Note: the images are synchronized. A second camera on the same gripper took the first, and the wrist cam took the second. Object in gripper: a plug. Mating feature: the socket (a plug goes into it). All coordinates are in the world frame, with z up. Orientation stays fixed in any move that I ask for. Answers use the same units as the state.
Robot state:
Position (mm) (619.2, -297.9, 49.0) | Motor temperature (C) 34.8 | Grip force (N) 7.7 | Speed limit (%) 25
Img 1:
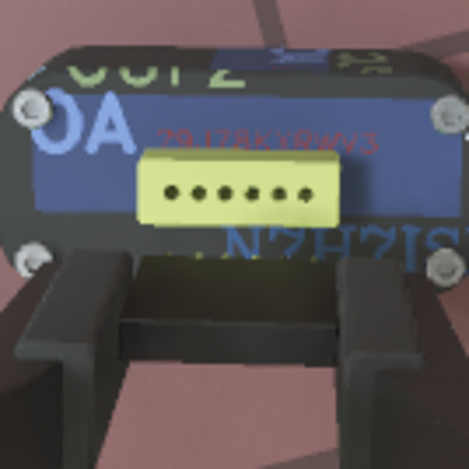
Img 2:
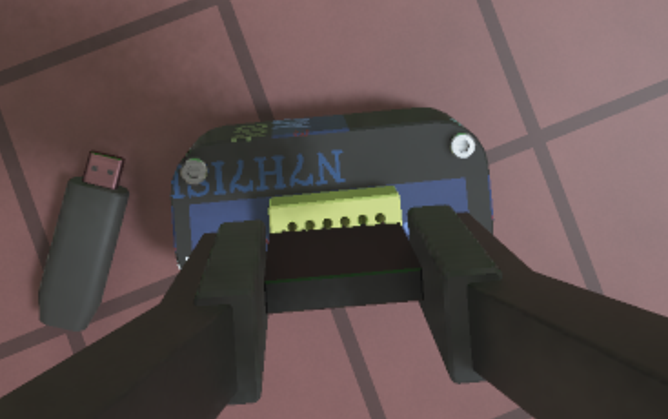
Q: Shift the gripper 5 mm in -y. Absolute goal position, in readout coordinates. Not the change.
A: (619.2, -302.9, 49.0)
